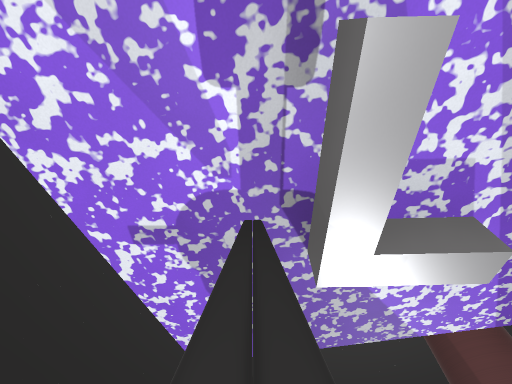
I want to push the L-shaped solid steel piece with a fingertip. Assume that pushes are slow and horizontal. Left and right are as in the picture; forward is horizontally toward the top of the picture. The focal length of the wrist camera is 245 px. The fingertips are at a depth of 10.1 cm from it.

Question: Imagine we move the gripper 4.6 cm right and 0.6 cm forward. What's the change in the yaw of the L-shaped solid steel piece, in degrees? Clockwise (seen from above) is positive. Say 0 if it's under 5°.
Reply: 0
